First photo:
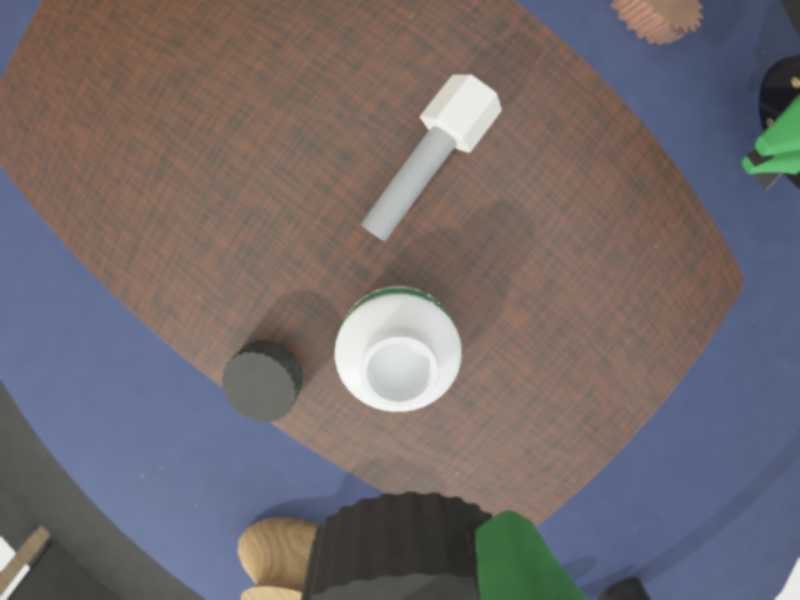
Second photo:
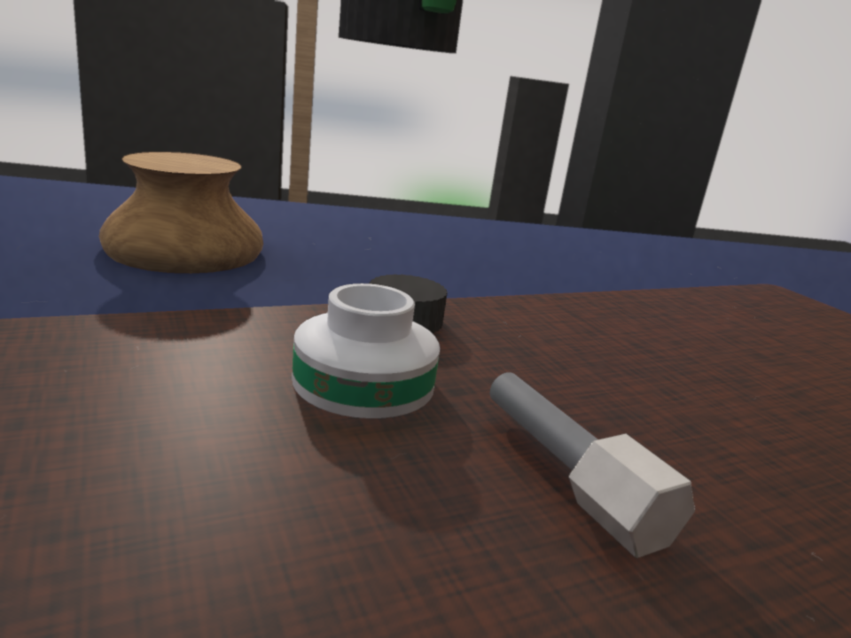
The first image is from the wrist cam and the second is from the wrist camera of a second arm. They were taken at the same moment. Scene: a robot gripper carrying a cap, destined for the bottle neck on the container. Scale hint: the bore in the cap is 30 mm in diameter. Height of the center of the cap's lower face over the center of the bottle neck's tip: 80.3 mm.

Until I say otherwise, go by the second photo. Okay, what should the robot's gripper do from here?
It's lined up and straight, so slide it straight on.
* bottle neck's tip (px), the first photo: [399, 373]
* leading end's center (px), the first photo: [408, 556]
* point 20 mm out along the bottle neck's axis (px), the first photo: [400, 400]
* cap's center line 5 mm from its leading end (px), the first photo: [409, 577]
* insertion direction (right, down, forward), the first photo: [-0.02, -0.25, 0.97]
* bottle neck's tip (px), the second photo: [372, 297]
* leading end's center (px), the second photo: [397, 45]
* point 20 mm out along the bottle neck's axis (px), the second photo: [377, 241]
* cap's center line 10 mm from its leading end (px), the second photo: [401, 8]
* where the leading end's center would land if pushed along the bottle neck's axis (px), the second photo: [372, 297]
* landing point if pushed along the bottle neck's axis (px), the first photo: [399, 373]
